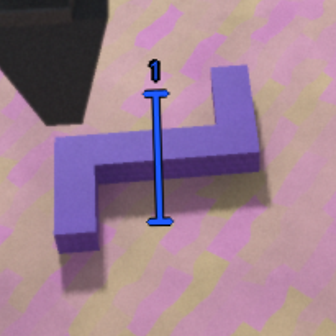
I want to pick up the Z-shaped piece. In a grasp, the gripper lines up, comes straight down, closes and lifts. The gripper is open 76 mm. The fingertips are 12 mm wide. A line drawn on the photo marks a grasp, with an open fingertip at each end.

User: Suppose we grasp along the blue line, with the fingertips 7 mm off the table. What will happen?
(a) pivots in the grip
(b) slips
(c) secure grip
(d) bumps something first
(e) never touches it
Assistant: c
